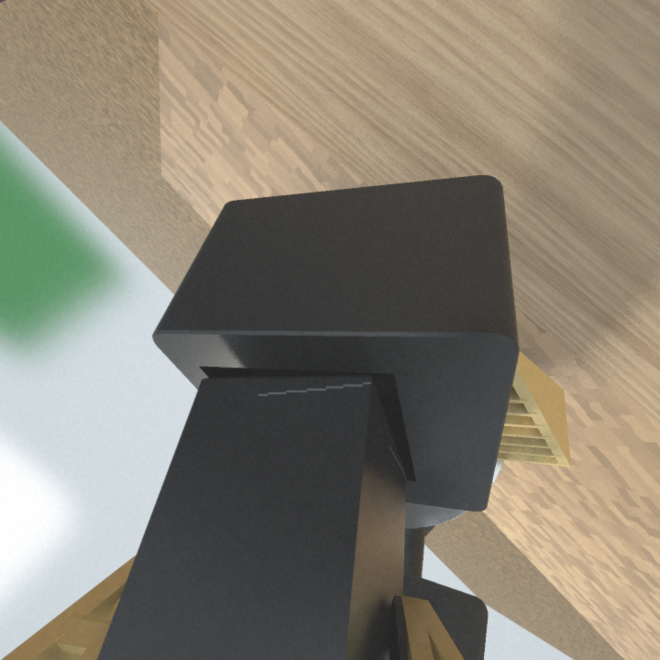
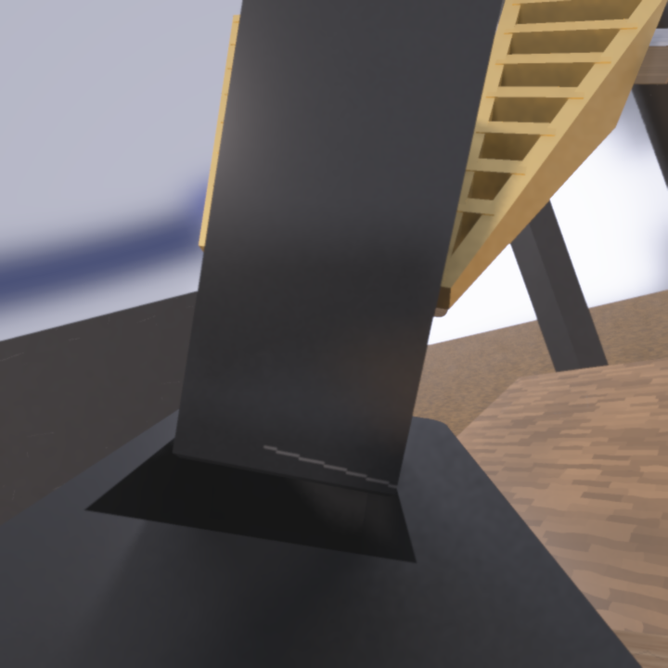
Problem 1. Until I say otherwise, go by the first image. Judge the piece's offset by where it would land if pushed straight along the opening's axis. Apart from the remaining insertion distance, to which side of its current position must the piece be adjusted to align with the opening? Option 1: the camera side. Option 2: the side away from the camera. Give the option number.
2
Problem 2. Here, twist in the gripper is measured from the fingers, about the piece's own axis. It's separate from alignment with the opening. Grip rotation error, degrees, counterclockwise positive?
+21°
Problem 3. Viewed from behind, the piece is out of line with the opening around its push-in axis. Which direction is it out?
Counterclockwise
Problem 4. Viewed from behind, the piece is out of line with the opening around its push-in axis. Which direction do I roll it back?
Clockwise
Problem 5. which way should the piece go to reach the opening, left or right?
right
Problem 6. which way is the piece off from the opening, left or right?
left
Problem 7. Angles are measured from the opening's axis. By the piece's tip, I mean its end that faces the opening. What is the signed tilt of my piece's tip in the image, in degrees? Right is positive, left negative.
-3°
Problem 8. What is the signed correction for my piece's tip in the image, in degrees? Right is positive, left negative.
3°
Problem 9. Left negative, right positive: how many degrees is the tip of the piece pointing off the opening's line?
-3°
